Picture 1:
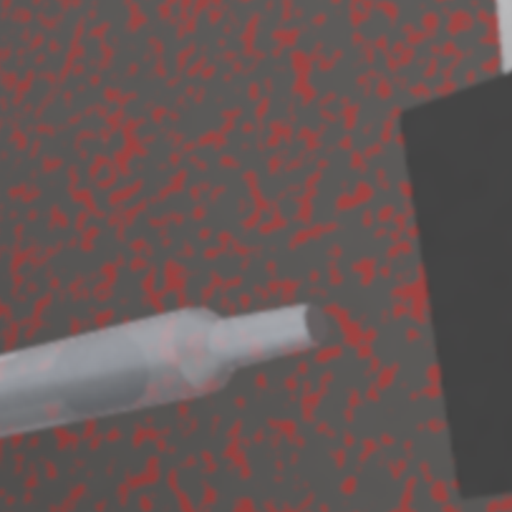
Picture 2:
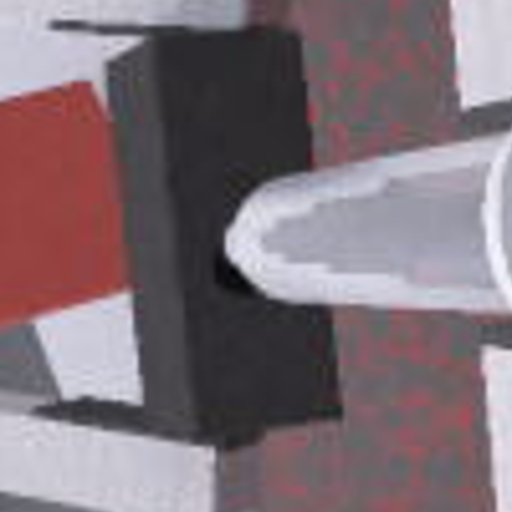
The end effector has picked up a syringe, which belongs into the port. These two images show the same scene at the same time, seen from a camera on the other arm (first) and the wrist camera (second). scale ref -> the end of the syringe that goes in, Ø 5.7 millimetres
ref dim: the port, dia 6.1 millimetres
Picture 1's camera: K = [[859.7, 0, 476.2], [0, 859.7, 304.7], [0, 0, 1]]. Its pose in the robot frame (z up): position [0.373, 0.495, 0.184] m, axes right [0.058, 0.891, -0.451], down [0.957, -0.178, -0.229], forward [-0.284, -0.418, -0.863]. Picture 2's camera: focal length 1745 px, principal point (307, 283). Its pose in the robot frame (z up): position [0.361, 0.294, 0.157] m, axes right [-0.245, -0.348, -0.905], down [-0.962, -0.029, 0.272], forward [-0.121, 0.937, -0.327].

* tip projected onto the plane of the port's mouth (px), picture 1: (437, 293)
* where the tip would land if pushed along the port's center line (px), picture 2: (199, 247)

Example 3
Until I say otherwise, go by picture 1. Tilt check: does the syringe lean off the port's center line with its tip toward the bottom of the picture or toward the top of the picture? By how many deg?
down, 1 degree
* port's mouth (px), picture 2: (241, 264)
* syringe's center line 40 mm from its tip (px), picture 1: (45, 386)

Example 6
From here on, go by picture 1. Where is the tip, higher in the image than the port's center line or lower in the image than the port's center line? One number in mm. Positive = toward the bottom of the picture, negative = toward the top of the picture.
1.3

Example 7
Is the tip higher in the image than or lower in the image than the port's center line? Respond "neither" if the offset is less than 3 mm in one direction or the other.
neither
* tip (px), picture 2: (249, 242)
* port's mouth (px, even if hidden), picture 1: (452, 276)
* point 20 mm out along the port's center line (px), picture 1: (301, 315)

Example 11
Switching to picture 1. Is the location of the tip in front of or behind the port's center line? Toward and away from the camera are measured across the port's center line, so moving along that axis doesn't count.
in front

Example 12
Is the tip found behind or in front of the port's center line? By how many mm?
in front, 4.4 mm

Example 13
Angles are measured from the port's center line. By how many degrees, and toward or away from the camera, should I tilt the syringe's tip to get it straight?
4 degrees, toward the camera.
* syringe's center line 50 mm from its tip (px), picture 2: (450, 227)
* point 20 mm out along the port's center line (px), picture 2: (313, 260)
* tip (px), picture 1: (316, 324)

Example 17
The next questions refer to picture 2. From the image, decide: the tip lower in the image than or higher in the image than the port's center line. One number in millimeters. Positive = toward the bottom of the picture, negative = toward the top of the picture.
-2.1

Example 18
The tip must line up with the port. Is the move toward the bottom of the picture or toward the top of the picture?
down

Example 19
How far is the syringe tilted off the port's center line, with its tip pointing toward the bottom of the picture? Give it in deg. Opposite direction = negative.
-1
